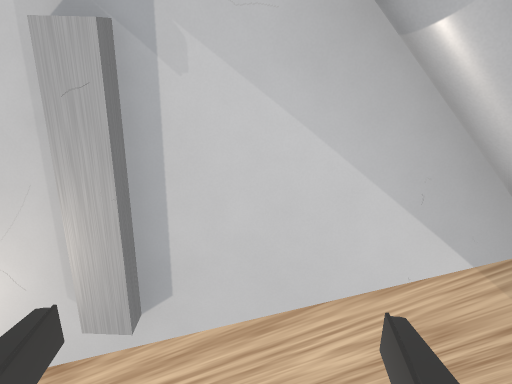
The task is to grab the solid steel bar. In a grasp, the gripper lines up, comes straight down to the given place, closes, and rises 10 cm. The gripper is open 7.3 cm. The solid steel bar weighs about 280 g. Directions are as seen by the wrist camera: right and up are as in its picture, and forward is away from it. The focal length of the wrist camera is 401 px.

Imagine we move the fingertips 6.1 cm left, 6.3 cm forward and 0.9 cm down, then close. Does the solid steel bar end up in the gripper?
No.
